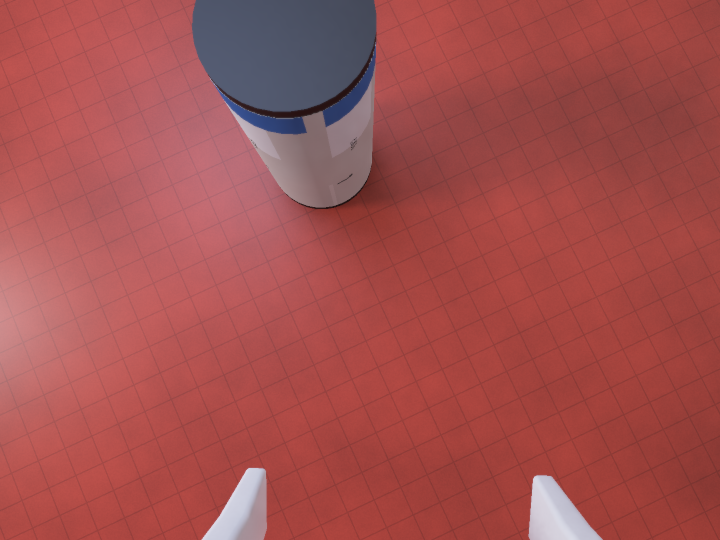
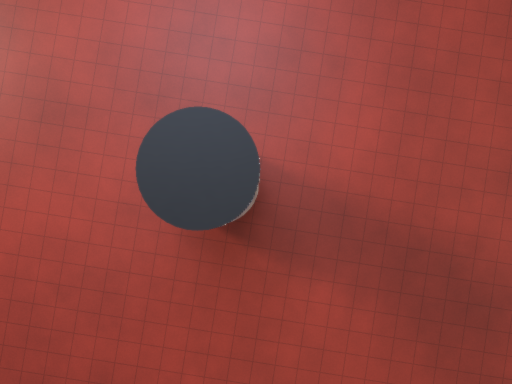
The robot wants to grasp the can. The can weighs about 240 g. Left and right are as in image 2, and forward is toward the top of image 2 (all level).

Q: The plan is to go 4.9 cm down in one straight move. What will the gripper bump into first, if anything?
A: Nothing
